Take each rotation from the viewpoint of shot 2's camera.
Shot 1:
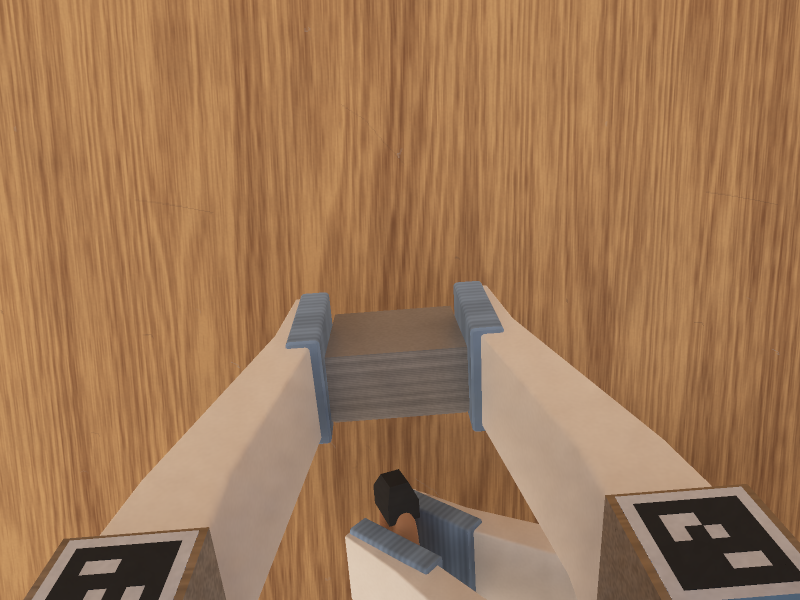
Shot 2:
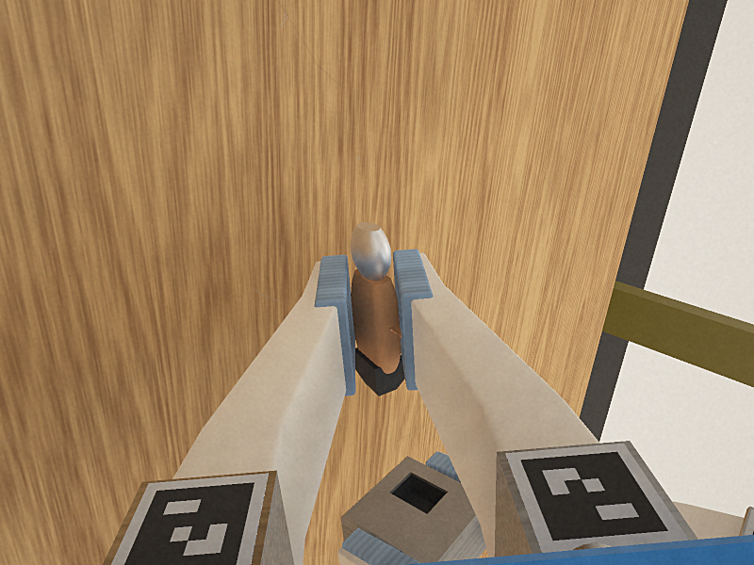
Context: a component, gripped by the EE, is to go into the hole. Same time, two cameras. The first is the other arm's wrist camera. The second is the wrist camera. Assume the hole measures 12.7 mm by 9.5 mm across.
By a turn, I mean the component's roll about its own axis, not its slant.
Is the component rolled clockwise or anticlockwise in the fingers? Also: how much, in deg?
28° anticlockwise

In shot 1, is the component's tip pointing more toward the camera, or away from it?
toward
